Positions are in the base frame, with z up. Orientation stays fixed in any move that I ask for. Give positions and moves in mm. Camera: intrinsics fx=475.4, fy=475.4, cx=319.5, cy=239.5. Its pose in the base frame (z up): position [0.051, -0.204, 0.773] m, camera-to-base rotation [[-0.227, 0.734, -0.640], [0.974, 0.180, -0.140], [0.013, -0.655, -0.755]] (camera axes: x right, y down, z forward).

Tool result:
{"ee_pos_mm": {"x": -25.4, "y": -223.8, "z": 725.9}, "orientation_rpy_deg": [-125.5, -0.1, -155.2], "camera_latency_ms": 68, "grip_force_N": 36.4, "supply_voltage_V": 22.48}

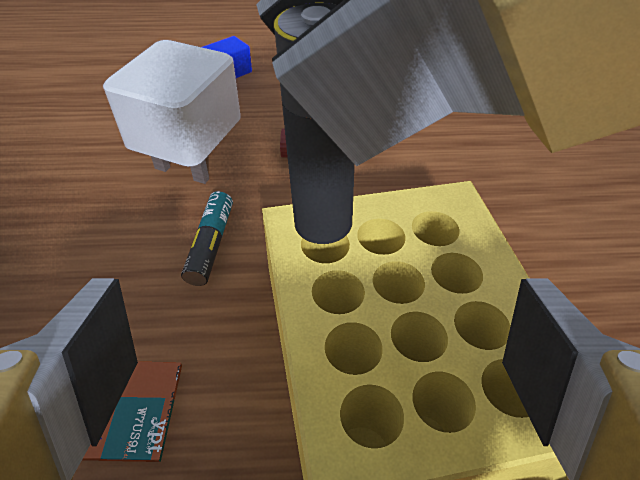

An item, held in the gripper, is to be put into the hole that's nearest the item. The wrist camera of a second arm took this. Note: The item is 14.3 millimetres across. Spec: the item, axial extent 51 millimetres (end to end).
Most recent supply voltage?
22.48 V

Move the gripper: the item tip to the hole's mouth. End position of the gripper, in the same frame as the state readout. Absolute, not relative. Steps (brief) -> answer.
Now at {"x": -25.4, "y": -223.8, "z": 725.9}
Move by {"x": -3.4, "y": 4.4, "z": -32.7}
x: -25.4 - 3.4 = -28.8
y: -223.8 + 4.4 = -219.4
z: 725.9 - 32.7 = 693.2
Answer: {"x": -28.8, "y": -219.4, "z": 693.2}

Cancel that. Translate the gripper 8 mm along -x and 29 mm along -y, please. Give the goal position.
{"x": -33.4, "y": -252.8, "z": 725.9}
